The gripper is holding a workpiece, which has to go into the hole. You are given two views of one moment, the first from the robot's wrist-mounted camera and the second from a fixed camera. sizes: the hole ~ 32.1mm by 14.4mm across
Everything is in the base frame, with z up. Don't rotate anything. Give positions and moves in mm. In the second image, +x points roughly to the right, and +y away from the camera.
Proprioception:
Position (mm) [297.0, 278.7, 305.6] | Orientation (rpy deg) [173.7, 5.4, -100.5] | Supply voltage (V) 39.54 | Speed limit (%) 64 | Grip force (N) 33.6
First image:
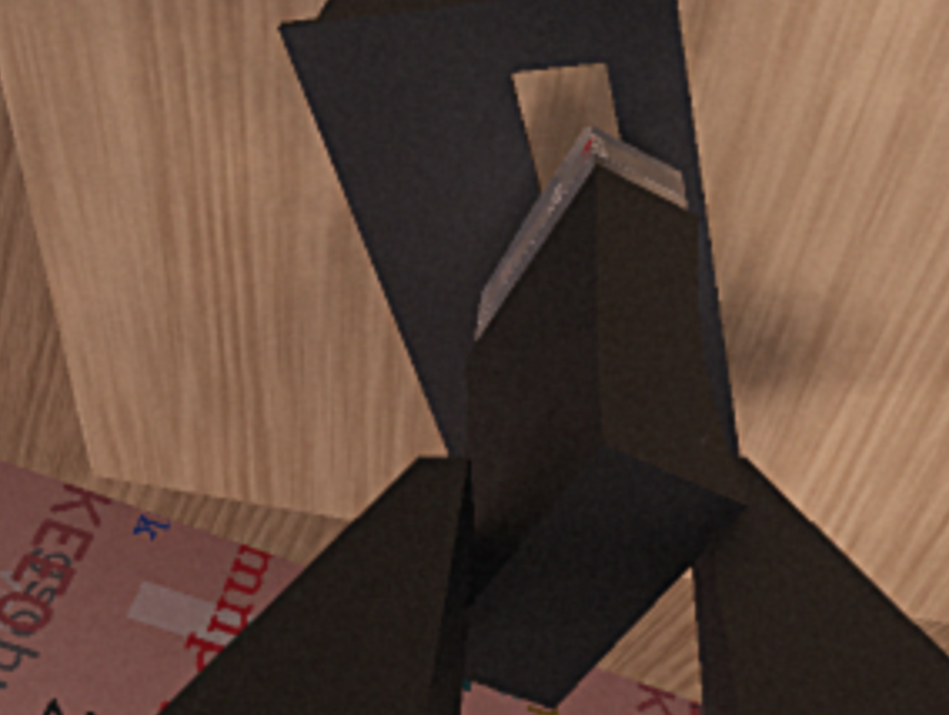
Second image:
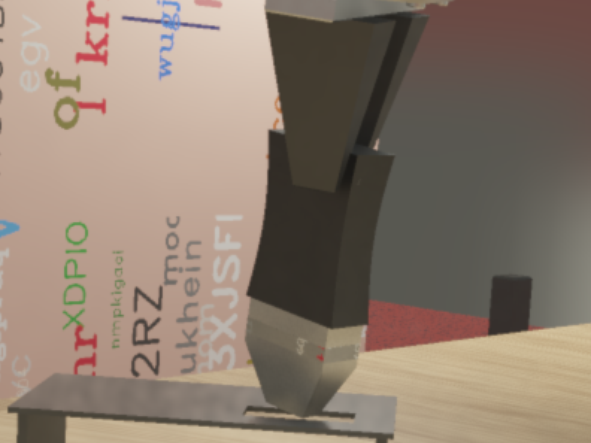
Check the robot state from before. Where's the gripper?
[297.0, 278.7, 305.6]
